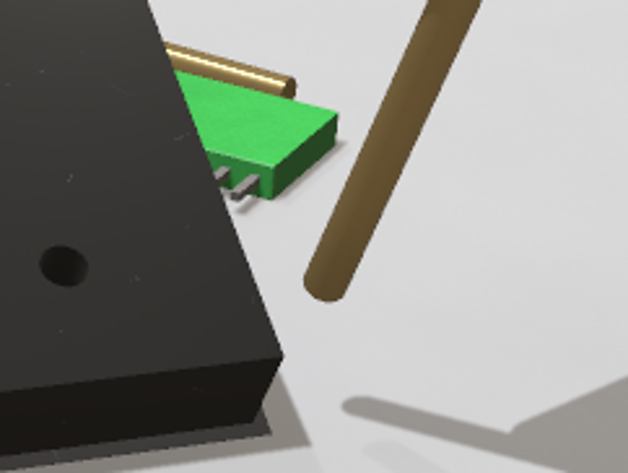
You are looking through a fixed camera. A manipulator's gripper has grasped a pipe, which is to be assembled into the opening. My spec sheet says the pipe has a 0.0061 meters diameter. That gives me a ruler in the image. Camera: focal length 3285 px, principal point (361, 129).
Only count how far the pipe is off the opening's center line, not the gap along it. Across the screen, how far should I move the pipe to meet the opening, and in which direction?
32.9 mm to the left
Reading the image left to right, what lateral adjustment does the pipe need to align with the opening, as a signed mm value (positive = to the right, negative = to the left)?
-32.9 mm
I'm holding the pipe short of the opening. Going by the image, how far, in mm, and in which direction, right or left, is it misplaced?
32.9 mm, right
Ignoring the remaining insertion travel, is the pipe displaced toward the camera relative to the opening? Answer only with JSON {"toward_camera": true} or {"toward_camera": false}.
{"toward_camera": false}
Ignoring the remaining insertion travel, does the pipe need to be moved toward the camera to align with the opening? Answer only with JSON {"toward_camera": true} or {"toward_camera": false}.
{"toward_camera": true}
